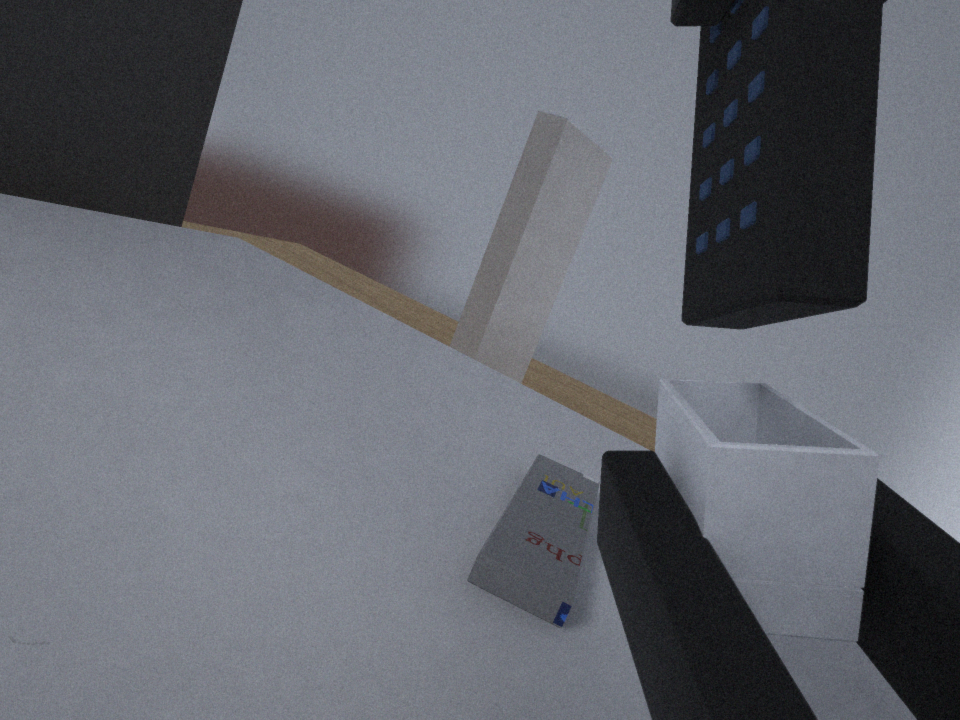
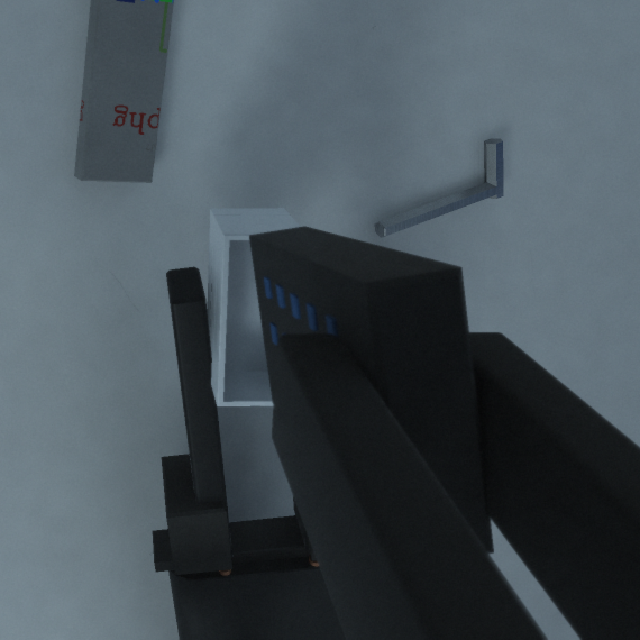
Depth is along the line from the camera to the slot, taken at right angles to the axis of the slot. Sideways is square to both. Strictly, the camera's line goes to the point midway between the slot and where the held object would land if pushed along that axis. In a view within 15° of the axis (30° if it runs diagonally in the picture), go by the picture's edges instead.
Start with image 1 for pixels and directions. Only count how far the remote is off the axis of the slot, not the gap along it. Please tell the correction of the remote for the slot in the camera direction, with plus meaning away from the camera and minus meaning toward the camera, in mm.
-10 mm
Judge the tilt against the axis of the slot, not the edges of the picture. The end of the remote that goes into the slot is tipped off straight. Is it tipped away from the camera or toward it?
toward
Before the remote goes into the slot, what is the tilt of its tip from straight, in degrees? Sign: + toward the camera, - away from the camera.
+11°
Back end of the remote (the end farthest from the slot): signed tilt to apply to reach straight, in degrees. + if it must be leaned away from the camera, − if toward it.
-11°
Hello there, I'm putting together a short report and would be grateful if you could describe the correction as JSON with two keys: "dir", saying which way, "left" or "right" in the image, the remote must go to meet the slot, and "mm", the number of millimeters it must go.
{"dir": "left", "mm": 1}
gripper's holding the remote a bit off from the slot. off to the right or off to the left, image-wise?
to the right
